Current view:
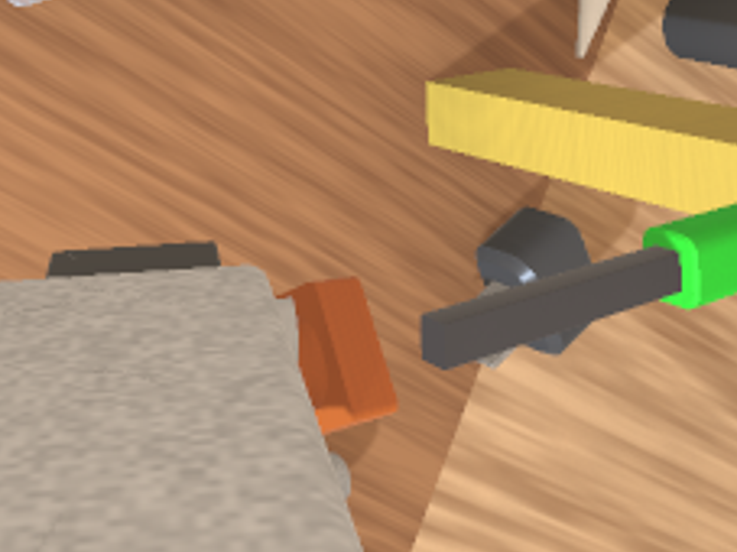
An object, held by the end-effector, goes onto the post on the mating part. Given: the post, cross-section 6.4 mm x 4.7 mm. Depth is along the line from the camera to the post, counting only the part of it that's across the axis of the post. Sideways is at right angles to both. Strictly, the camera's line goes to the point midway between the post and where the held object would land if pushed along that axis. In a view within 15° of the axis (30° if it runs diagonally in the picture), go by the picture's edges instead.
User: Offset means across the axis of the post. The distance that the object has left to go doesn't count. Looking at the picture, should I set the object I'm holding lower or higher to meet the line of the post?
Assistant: lower
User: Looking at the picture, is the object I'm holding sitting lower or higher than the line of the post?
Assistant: higher
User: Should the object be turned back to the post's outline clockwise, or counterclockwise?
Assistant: clockwise
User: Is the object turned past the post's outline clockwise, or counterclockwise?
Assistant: counterclockwise
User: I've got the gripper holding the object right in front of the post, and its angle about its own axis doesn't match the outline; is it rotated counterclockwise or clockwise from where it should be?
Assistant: It's rotated 31° counterclockwise from where it should be.
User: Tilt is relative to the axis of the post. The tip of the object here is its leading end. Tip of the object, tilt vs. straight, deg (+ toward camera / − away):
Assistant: -10°
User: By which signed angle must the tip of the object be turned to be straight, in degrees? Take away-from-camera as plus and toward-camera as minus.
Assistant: -10°
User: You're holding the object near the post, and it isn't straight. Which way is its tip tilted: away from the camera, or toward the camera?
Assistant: away
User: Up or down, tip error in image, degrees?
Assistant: Down 4°
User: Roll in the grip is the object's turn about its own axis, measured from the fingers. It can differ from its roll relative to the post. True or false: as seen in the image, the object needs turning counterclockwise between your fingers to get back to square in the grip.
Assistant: False
